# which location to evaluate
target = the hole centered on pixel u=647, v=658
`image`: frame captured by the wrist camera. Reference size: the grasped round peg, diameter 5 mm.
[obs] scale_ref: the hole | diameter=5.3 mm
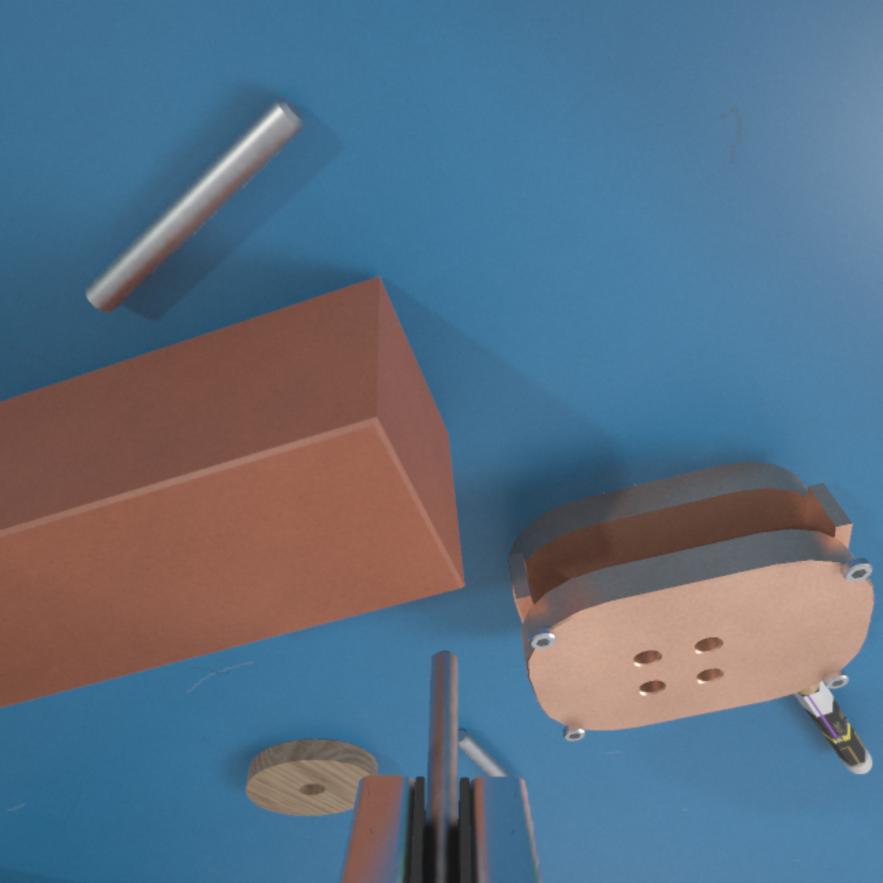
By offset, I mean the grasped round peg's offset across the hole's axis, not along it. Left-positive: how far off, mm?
38.6 mm
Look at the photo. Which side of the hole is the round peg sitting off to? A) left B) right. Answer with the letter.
A
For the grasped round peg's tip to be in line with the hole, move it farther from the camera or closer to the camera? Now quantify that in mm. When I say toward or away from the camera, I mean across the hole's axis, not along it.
farther, 17.6 mm
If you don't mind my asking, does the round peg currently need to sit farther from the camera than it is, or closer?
farther
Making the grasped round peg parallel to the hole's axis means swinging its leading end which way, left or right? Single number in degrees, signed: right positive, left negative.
-4
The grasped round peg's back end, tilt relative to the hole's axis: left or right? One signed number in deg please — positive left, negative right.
4
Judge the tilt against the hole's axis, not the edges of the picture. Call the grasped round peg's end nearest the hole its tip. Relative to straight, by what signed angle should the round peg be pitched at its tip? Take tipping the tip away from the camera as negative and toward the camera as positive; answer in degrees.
+4°
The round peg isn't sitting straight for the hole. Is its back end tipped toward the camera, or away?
Toward
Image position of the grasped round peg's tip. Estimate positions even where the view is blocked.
(444, 656)
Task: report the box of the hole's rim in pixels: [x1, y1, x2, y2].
[634, 651, 660, 665]
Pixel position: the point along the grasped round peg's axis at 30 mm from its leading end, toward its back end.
(441, 831)
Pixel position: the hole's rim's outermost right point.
(660, 656)
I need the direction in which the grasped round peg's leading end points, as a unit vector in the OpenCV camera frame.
[0.00, -0.58, 0.81]
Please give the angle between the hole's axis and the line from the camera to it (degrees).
62°
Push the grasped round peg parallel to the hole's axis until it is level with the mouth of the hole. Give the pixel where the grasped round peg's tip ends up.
(443, 646)
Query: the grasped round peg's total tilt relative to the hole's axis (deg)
5°
